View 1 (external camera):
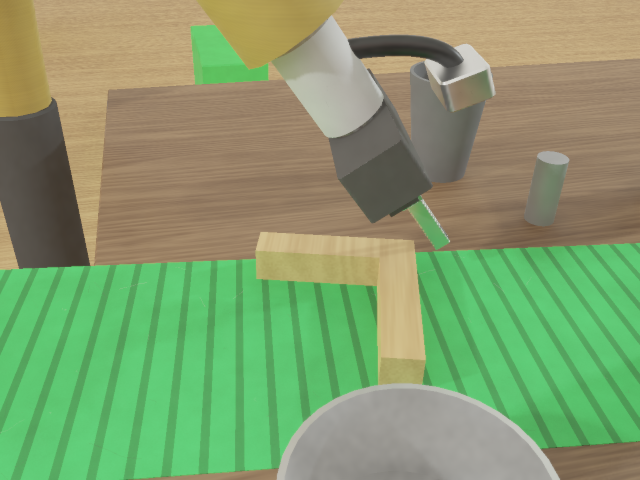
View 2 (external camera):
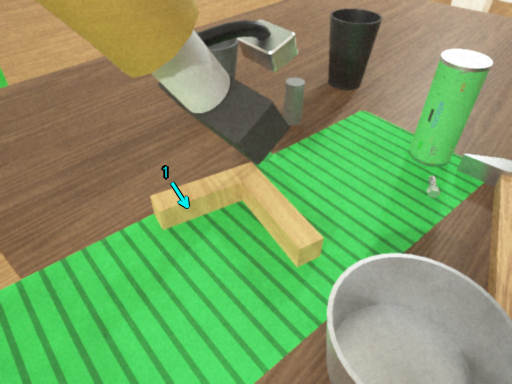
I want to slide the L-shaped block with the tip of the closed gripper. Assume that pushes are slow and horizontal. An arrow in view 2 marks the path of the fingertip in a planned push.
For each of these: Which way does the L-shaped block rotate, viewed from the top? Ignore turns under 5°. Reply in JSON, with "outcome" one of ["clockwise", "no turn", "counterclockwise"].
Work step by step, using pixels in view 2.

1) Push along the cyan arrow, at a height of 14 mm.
Center of mass: (241, 204)
Path: (172, 183) to (187, 206)
Looking along the push, its line passes 53 mm right of the center of mass.
Pushing on the right turns it counterclockwise.
Answer: {"outcome": "counterclockwise"}
